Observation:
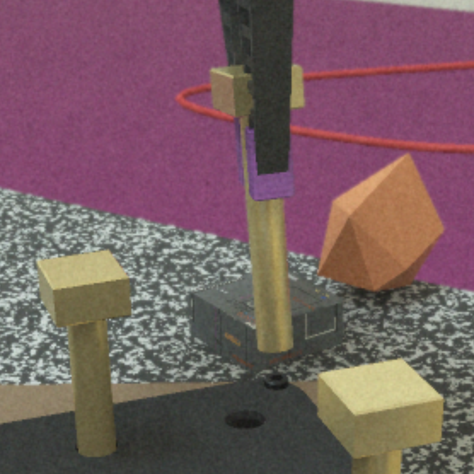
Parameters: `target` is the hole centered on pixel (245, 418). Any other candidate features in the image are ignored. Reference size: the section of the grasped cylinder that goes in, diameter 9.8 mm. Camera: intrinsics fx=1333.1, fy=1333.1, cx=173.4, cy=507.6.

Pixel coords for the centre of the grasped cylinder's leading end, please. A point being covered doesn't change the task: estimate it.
[275, 346]
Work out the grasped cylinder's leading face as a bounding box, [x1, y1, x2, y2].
[257, 340, 293, 352]
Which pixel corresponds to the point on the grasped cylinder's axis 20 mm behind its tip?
[270, 275]
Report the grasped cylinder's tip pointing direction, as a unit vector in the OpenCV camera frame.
[0.10, 0.90, 0.43]
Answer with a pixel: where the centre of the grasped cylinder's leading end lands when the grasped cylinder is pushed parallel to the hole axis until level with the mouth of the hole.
[275, 372]
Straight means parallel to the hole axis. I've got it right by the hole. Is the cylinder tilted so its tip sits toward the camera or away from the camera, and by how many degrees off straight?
Tip toward the camera, 7°
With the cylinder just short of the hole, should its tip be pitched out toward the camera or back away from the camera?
Back away from the camera
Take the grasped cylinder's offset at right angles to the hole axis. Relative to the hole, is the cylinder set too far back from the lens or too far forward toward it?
Too far back from the lens, 26.4 mm.
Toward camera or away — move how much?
26.4 mm toward the camera.
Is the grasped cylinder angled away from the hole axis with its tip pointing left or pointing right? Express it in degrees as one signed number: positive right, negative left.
4
